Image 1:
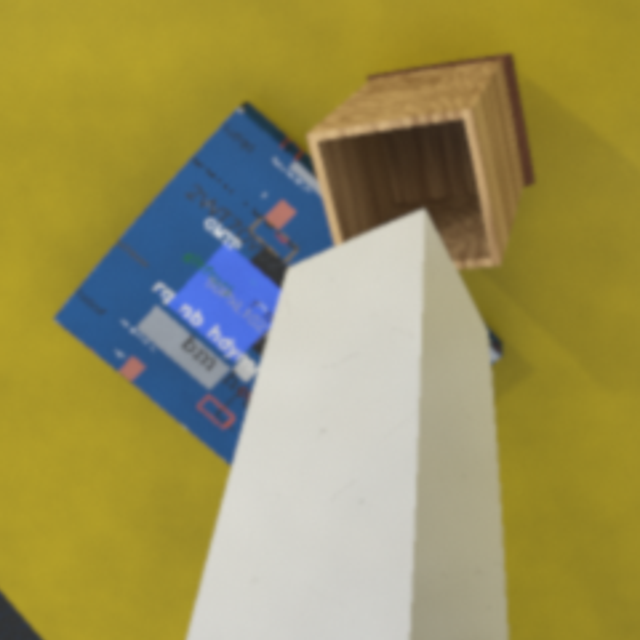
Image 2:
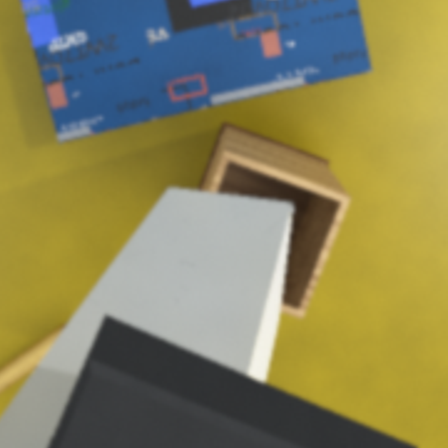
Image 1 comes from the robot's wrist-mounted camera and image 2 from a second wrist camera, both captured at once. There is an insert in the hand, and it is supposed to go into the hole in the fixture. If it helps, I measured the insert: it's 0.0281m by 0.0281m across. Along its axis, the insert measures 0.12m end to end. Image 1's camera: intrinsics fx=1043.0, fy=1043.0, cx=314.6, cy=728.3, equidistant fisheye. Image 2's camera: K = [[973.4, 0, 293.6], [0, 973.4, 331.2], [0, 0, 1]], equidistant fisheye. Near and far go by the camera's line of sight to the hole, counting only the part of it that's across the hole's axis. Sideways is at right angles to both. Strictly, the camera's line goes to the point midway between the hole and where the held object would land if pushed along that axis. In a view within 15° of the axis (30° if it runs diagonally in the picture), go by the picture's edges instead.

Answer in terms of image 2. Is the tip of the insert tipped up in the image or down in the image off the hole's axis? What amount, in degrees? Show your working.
Tip at [224, 253]
50 mm back along its center line: [187, 340]
If it were straight, that would be at [223, 317]
The difference has a component of 24.1 px down in the image
At about 5.32 px/mm, that's 24.1 / 5.32 = 4.5 mm
Its rear end leans asin(4.5 / 50) = 5° that way, so its tip points up in the image
=> up, 5 degrees
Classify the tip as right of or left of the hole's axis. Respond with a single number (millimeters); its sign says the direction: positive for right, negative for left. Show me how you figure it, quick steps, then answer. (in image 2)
Tip at [224, 253], hole at [264, 236]
Gap along the axis ≈ 33.1 mm
Pushed straight in, it lands at [225, 225]
Its miss has a component of 38.9 px left
Scale that way ≈ 3.82 px/mm
Offset = 38.9 / 3.82 = 10.2 mm
=> -10.2
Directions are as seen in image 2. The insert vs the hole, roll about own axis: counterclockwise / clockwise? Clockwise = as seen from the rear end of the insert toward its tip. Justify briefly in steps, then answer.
Across its tip, its midline runs from [164, 246] to [285, 262]
Matched to the hole, that would run from [167, 232] to [282, 275]
So it's rolled about 14° counterclockwise
=> counterclockwise
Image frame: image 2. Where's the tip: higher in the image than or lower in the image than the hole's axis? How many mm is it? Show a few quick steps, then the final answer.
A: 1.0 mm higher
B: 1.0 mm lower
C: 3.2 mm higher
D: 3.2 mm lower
Tip at [224, 253], hole at [264, 236]
Gap along the axis ≈ 33.1 mm
Pushed straight in, it lands at [225, 225]
Its miss has a component of 11.8 px up in the image
Scale that way ≈ 3.74 px/mm
Offset = 11.8 / 3.74 = 3.2 mm
=> C
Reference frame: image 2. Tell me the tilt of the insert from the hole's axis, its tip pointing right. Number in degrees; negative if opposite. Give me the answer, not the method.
+8
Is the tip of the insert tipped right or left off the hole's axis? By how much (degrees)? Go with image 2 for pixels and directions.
right, 8 degrees
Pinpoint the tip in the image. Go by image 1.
[389, 299]
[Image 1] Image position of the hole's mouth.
[404, 198]
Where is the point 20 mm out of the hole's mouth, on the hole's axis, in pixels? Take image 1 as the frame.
[387, 226]
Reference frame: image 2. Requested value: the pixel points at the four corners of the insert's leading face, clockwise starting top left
[169, 187], [293, 203], [278, 318], [160, 302]
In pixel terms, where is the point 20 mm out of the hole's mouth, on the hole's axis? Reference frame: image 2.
[267, 253]
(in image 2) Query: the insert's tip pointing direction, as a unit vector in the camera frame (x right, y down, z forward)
[0.07, -0.39, 0.92]
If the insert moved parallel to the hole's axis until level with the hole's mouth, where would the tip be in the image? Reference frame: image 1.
[418, 243]
